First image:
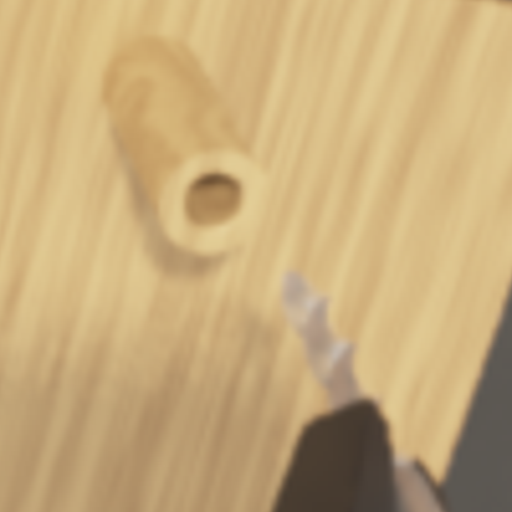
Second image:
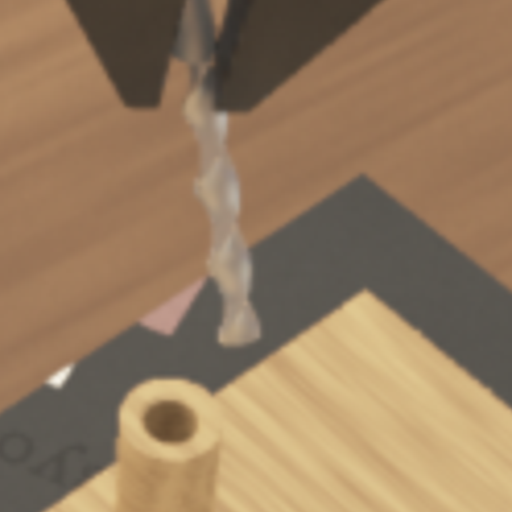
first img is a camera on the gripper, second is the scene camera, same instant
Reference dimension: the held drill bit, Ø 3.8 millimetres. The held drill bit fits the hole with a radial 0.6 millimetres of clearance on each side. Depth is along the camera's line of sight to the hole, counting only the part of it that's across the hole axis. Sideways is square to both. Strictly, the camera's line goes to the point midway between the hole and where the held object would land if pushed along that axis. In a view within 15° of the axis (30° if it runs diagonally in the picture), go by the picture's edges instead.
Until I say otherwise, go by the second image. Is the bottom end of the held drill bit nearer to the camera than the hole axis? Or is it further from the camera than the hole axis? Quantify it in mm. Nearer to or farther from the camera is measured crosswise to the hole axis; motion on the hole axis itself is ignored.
2.5 mm further
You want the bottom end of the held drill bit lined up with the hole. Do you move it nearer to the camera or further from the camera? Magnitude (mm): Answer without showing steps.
2.5 mm nearer
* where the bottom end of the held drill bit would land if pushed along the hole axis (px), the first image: [270, 235]
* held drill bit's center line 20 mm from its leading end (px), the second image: [215, 179]
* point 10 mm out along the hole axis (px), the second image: [177, 344]
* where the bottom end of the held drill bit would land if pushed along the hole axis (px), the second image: [232, 403]
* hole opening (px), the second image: [171, 419]
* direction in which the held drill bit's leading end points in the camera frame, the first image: [-0.20, -0.28, 0.94]
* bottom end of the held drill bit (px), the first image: [300, 288]
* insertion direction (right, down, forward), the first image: [-0.29, -0.40, 0.87]
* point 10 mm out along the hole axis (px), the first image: [246, 261]
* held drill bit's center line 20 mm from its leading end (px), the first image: [350, 392]
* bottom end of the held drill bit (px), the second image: [239, 337]
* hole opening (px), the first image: [214, 202]
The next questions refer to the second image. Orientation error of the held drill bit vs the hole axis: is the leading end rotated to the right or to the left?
right
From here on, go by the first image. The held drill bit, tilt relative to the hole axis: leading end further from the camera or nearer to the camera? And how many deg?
9 degrees further
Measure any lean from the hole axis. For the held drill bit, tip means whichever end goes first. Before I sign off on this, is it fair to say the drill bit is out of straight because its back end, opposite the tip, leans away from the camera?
No
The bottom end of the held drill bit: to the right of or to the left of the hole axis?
right
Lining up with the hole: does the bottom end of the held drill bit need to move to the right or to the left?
left
